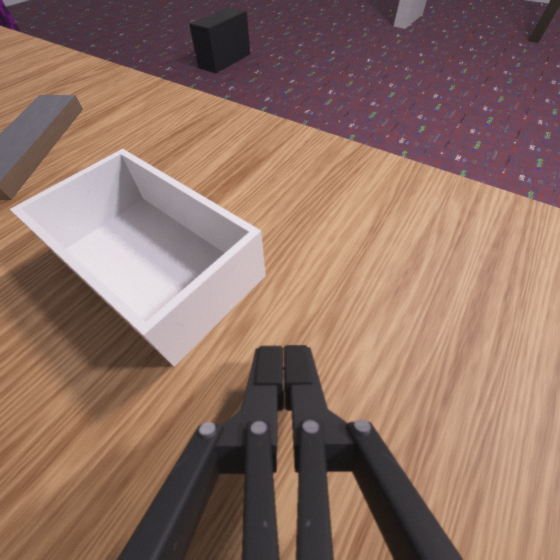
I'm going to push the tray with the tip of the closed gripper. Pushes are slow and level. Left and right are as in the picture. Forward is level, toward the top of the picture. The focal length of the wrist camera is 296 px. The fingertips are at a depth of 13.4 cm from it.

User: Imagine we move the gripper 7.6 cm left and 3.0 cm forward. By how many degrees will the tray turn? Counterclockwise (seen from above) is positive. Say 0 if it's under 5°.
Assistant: -24

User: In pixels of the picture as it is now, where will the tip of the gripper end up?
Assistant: [135, 301]

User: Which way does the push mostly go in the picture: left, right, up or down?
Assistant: left

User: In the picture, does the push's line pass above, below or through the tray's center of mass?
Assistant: Below it
